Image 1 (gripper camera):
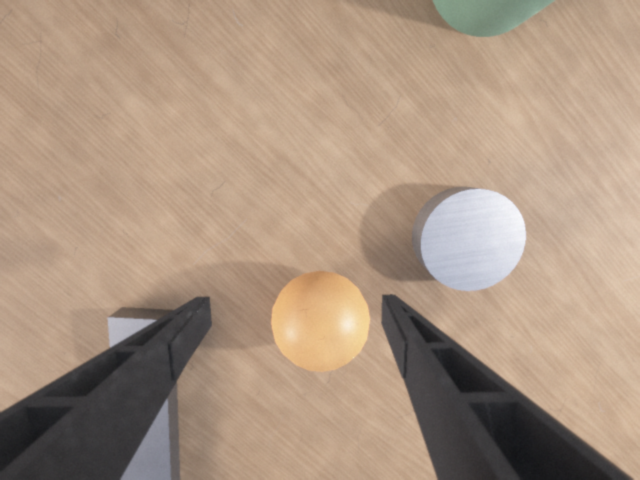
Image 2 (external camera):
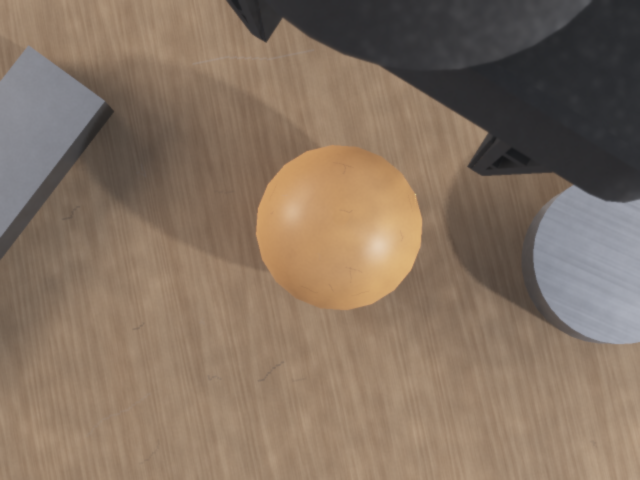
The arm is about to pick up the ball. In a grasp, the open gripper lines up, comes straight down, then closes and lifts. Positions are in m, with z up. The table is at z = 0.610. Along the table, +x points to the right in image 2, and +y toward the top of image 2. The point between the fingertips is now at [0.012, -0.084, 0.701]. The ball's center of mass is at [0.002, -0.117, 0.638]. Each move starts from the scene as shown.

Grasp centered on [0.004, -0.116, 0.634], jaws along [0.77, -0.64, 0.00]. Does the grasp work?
Yes.

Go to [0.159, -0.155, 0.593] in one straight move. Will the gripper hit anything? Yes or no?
Yes

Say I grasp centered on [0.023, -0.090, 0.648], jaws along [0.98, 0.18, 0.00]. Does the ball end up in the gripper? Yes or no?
No

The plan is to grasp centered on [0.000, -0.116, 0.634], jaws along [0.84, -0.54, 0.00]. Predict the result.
It's held firmly, and lifts cleanly.

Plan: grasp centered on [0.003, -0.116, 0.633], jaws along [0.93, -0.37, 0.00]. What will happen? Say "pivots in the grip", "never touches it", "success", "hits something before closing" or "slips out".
success
